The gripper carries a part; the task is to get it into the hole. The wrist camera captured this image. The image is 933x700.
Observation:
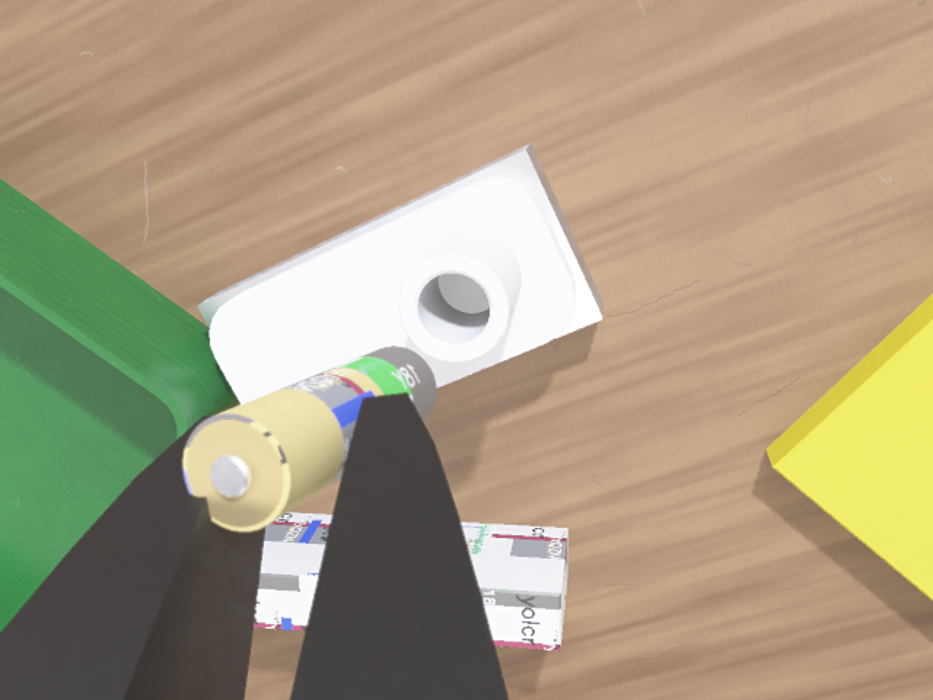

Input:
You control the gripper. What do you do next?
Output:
Tilt the part's rear end 9° right and 8° down in the image, pivoting on its tip. Move the part 2.7 mm right and 2.5 mm up in the image. Then guide it straight in.
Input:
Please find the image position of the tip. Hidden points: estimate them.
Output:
(397, 387)
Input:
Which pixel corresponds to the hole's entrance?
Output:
(452, 310)
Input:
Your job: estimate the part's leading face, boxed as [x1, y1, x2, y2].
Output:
[358, 345, 437, 429]
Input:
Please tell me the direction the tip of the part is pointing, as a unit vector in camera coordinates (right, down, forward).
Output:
[0.31, -0.16, 0.94]
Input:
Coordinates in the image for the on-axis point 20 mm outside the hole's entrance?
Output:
(434, 339)
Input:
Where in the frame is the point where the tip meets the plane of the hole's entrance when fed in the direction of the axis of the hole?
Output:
(440, 321)
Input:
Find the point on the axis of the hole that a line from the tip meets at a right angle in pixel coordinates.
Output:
(412, 374)
